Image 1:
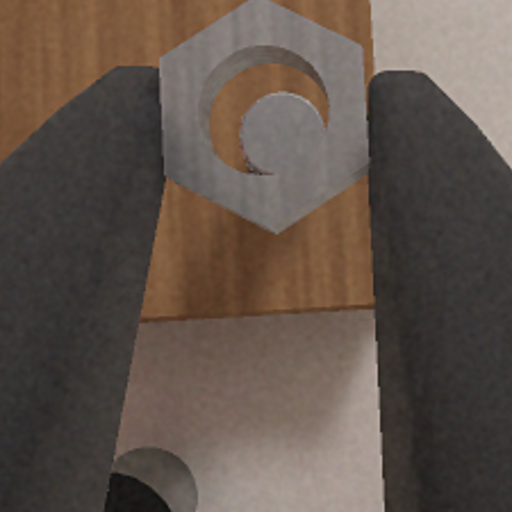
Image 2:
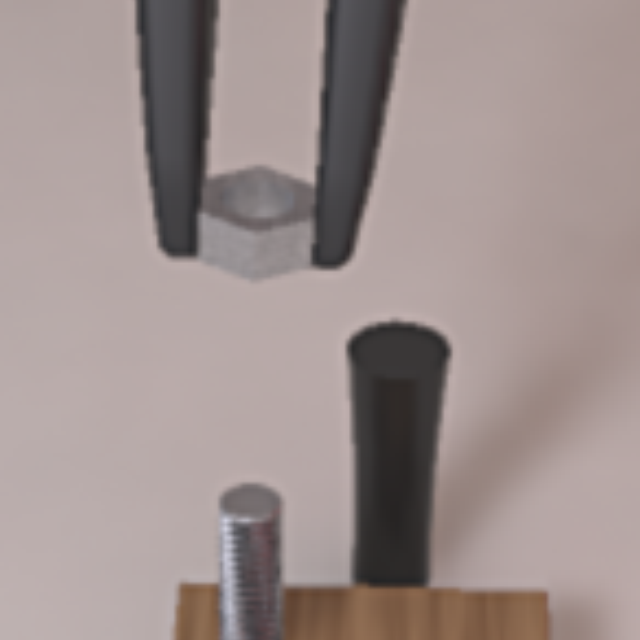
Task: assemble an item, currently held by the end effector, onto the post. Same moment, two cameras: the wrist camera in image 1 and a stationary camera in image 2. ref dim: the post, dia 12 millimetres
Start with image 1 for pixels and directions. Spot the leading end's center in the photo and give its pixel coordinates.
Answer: [270, 124]
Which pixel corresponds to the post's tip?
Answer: [282, 134]
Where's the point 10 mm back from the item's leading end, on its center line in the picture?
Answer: [263, 110]
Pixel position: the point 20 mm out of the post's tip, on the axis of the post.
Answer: [279, 116]
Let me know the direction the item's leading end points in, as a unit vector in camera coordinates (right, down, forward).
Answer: [0.02, 0.14, 0.99]
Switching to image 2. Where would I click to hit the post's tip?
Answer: [250, 500]
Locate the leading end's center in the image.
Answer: [255, 248]
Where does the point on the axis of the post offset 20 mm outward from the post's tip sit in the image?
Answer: [250, 410]
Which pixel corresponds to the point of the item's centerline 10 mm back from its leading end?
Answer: [258, 199]
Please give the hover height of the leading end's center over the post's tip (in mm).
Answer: 51.4 mm
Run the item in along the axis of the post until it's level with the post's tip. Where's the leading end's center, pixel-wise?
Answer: [254, 486]
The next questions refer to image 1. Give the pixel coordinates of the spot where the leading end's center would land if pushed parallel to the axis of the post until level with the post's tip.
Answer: [280, 169]
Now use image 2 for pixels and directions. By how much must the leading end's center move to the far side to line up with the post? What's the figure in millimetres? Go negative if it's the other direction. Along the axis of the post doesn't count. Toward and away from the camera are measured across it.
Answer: -4.6
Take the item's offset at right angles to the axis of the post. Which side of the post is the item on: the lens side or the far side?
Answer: the far side
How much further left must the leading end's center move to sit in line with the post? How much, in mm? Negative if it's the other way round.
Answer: 0.8
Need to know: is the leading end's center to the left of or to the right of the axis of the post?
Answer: right
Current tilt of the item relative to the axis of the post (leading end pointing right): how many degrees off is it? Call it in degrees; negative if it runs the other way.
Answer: -2.2
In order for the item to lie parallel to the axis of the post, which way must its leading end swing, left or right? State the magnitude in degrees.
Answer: right, 2.2°
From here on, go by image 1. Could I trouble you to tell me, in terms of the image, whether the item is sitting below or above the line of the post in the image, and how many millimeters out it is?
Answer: Below, 4.6 mm
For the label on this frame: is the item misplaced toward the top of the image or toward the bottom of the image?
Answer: Bottom
